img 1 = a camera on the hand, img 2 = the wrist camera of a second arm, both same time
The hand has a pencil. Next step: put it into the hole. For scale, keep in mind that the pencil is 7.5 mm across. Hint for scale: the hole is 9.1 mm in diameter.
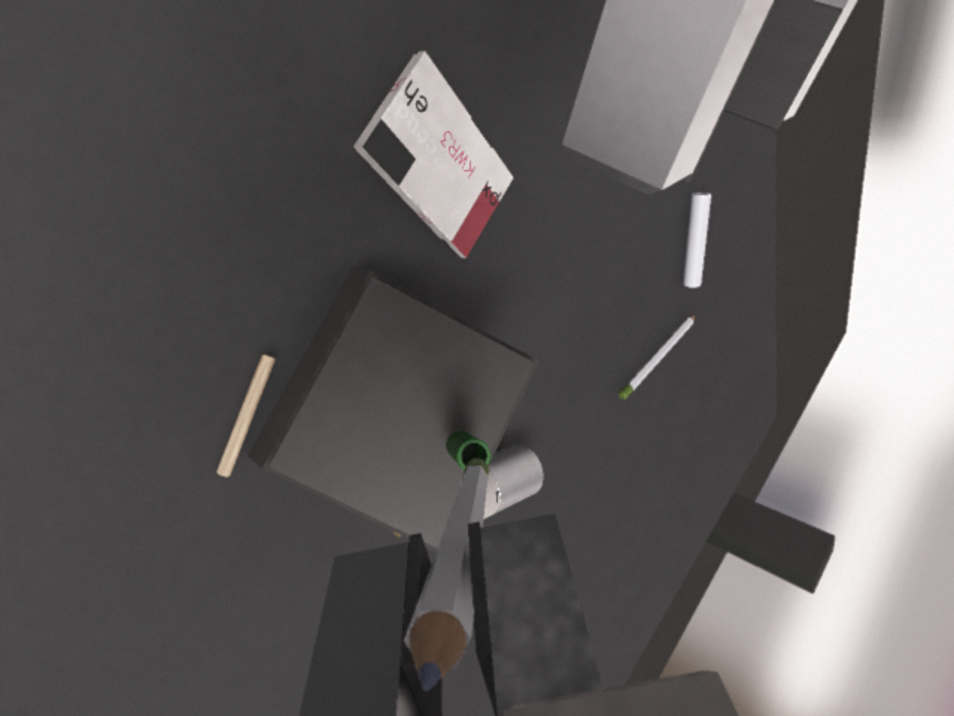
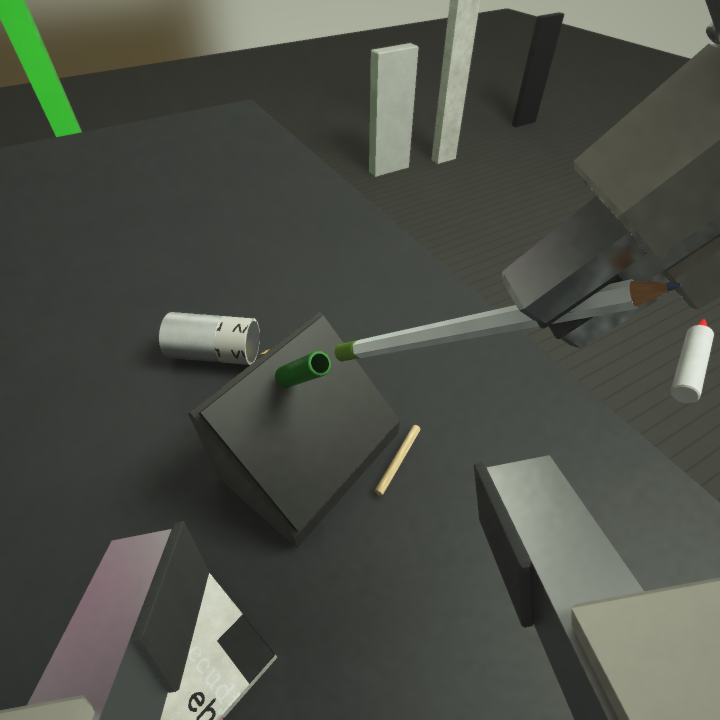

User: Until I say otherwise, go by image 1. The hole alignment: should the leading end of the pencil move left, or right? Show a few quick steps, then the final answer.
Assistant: Leading end at (477, 469), hole at (474, 456)
Gap along the axis ≈ 14.6 mm
Pushed straight in, it lands at (470, 464)
Its miss has a component of 3.6 px left
Scale that way ≈ 2.87 px/mm
Offset = 3.6 / 2.87 = 1.3 mm
=> Right
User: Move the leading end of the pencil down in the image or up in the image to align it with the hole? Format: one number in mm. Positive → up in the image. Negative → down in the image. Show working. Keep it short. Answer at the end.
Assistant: Leading end at (477, 469), hole at (474, 456)
Gap along the axis ≈ 14.6 mm
Pushed straight in, it lands at (470, 464)
Its miss has a component of 8.0 px down in the image
Scale that way ≈ 2.93 px/mm
Offset = 8.0 / 2.93 = 2.7 mm
=> +2.7
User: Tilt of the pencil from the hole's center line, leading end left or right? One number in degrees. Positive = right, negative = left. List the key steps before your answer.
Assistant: Leading end at (477, 469)
50 mm back along its center line: (468, 506)
If it were straight, that would be at (510, 500)
The difference has a component of 40.8 px left
At about 4.3 px/mm, that's 40.8 / 4.3 = 9.5 mm
Its rear end leans asin(9.5 / 50) = 11° that way, so its leading end points right
=> +11
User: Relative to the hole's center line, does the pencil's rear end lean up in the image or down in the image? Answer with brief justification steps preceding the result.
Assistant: Leading end at (477, 469)
50 mm back along its center line: (468, 506)
If it were straight, that would be at (510, 500)
The difference has a component of 5.9 px down in the image
At about 4.43 px/mm, that's 5.9 / 4.43 = 1.3 mm
Its rear end leans asin(1.3 / 50) = 1° that way, so its leading end points up in the image
=> Down
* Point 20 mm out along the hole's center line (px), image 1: (483, 463)
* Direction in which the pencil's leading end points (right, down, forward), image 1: [0.04, 0.04, 1.00]
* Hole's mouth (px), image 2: (320, 363)
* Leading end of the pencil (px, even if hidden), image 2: (339, 353)
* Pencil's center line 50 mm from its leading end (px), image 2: (430, 334)
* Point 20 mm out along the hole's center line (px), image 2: (341, 354)
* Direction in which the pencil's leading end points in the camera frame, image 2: [-0.66, 0.13, 0.74]
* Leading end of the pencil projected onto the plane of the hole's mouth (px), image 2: (324, 359)
